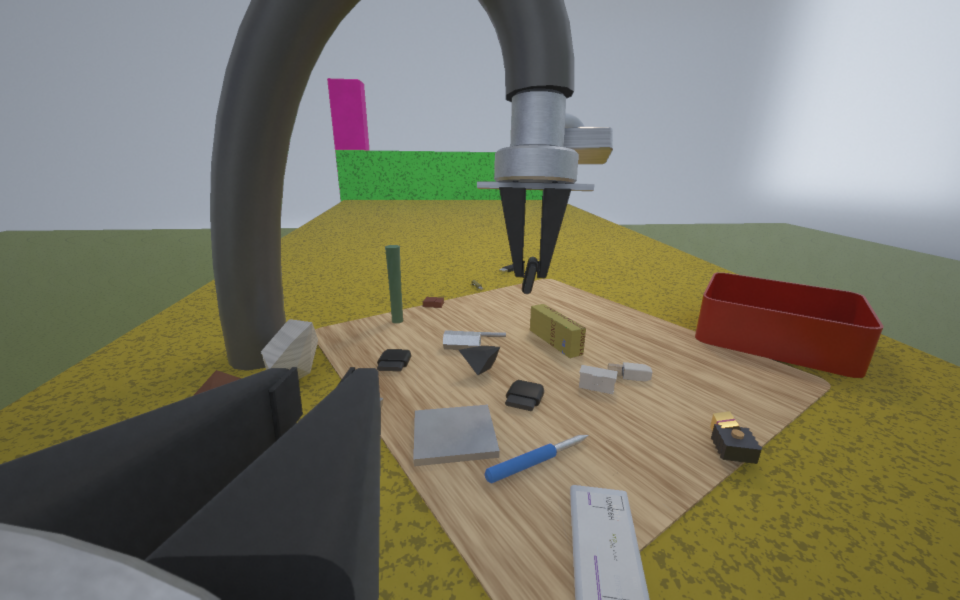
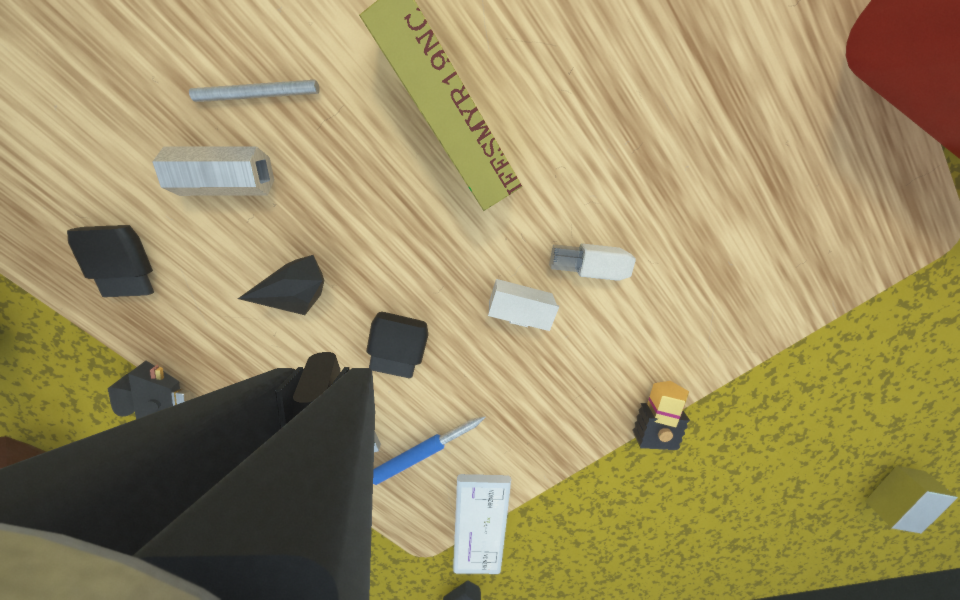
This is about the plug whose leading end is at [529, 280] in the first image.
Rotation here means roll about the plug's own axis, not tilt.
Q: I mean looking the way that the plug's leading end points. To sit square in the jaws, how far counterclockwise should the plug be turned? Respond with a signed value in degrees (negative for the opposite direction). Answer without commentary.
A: -11.2
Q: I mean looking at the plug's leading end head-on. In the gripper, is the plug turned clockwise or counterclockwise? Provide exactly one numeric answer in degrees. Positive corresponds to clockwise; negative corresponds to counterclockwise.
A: +11.2
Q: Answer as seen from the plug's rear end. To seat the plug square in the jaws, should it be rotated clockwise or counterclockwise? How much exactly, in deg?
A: 11.2° clockwise
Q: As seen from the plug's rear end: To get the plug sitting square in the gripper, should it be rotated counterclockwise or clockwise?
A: Clockwise
